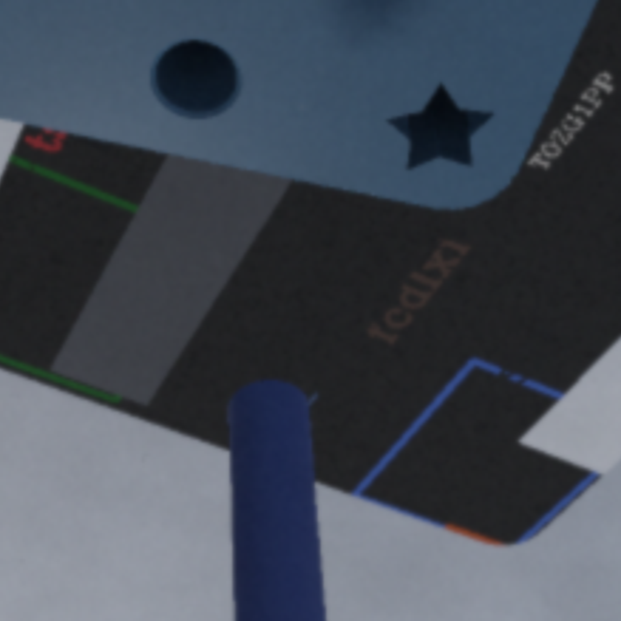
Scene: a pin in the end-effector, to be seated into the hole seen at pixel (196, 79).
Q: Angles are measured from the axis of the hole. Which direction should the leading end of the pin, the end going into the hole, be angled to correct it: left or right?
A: right
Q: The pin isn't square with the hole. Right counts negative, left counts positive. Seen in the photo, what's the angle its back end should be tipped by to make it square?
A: 3.7°
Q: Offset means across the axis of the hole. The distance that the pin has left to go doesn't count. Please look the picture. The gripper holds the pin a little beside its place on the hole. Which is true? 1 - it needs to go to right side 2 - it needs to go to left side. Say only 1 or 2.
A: 2
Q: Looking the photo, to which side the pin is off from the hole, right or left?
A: Right
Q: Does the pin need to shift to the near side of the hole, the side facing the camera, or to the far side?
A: near
